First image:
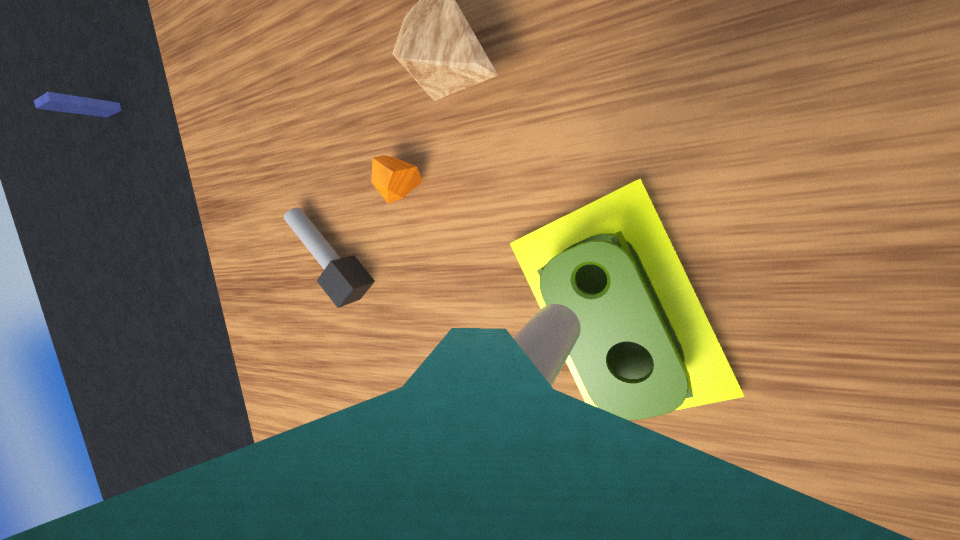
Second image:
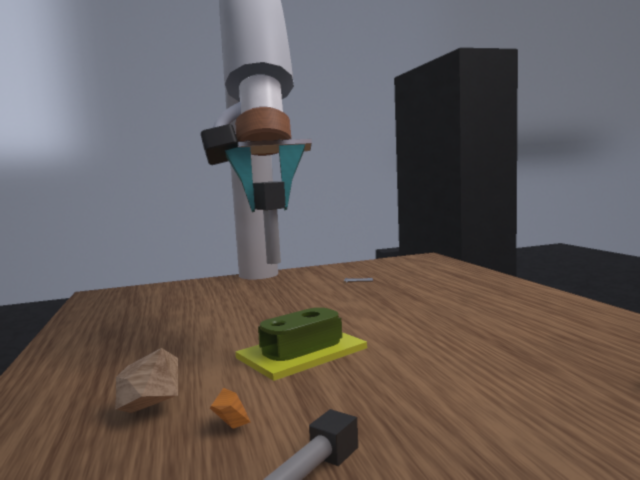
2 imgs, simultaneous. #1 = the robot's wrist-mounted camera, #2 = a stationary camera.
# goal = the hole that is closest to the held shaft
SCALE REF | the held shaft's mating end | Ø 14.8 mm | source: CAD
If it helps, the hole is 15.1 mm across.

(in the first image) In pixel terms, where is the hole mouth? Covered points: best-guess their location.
(590, 280)

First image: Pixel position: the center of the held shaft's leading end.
(556, 326)

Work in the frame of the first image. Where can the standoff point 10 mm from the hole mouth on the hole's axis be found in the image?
(586, 285)

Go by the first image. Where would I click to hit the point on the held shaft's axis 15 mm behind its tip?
(543, 343)

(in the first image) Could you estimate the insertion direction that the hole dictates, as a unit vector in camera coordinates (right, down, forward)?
[0.42, -0.20, 0.88]

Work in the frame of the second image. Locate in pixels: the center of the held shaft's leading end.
(273, 262)

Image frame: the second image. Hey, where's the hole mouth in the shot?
(277, 323)

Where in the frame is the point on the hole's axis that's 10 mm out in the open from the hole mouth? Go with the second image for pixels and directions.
(277, 314)

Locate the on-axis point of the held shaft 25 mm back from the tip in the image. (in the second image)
(272, 239)

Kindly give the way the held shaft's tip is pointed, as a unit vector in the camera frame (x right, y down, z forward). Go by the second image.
[0.05, 0.99, 0.15]

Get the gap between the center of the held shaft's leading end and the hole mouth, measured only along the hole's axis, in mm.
65.4 mm

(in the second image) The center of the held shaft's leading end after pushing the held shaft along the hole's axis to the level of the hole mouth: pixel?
(277, 323)

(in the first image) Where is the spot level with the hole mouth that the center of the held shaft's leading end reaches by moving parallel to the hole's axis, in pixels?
(590, 280)

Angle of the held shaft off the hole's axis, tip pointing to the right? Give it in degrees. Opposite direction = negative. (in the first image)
0.3

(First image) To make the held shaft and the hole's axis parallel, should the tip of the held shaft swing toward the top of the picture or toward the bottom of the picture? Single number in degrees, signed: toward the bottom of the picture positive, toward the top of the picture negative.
-0.2

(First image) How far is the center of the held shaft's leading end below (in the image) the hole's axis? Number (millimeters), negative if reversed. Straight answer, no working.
0.1
